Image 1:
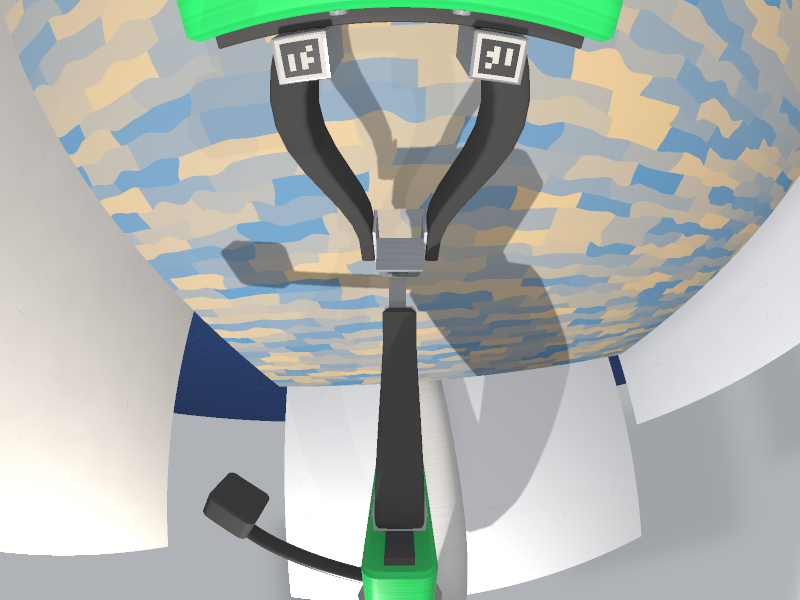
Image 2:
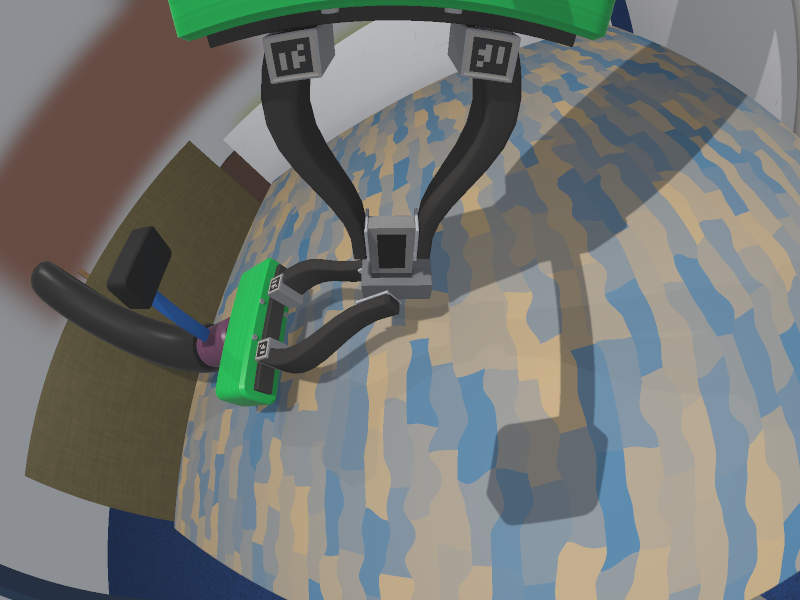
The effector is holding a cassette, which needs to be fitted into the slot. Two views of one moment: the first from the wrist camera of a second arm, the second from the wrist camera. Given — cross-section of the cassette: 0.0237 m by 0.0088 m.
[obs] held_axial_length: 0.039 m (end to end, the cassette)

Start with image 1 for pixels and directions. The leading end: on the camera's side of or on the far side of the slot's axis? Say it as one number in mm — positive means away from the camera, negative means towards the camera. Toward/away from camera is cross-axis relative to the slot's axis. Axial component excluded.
0.0
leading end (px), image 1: (397, 279)
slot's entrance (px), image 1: (397, 274)
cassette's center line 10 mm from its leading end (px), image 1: (397, 297)
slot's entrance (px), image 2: (391, 270)
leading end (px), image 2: (391, 267)
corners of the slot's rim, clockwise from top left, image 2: (372, 264), (411, 264), (412, 276), (371, 277)
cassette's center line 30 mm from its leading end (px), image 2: (391, 233)
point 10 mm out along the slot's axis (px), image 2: (391, 260)
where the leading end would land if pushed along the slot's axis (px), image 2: (391, 270)
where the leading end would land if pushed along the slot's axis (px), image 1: (397, 274)
